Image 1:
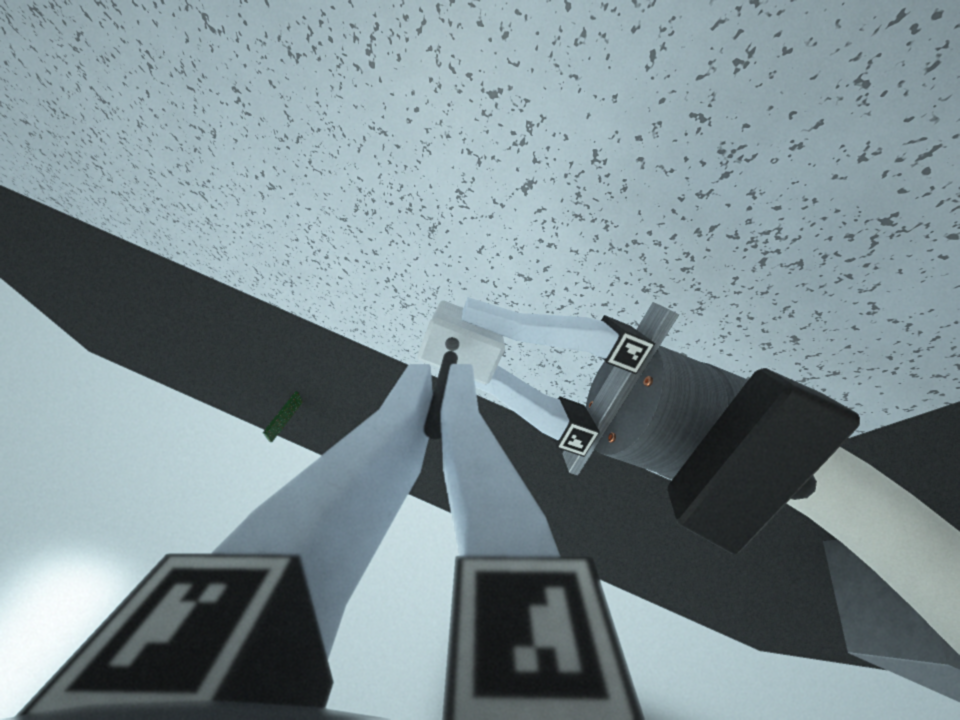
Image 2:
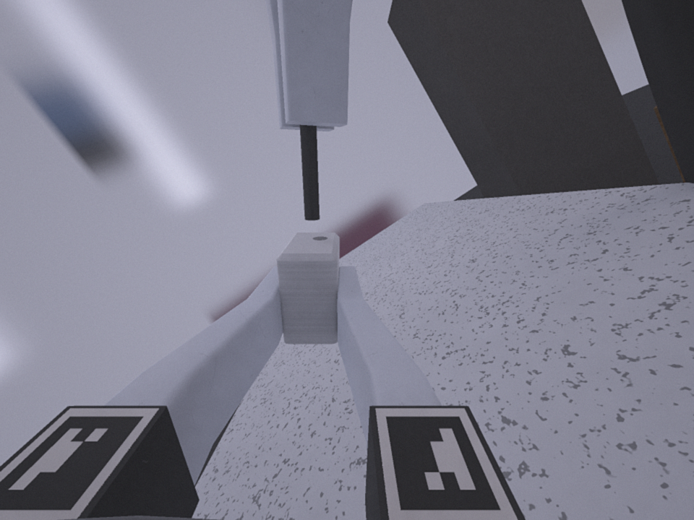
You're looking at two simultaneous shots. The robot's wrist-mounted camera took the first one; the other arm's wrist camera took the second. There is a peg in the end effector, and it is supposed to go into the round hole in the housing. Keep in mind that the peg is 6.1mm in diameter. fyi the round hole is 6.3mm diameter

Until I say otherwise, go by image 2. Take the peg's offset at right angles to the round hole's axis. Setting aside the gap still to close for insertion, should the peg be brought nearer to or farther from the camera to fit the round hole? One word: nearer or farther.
farther

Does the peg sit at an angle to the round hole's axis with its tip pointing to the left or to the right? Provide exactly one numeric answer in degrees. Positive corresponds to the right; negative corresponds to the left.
0

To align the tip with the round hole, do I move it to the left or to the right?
Right

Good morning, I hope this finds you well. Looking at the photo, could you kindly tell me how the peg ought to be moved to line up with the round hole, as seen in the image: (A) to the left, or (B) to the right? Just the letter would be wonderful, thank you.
B
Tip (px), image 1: (450, 357)
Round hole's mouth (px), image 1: (452, 344)
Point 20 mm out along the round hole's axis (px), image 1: (447, 361)
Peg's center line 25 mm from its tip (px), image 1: (444, 384)
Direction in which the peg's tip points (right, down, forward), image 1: [0.01, -0.37, 0.93]
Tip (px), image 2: (312, 219)
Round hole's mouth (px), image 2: (320, 238)
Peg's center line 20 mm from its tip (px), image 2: (310, 166)
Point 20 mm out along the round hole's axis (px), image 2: (318, 188)
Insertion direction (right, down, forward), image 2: [0.00, 0.94, 0.33]
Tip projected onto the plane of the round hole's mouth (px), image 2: (313, 239)
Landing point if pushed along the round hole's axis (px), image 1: (452, 350)

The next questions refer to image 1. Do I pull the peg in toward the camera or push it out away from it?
Pull it in toward the camera, 3.0 mm.

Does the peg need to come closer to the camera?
Yes.
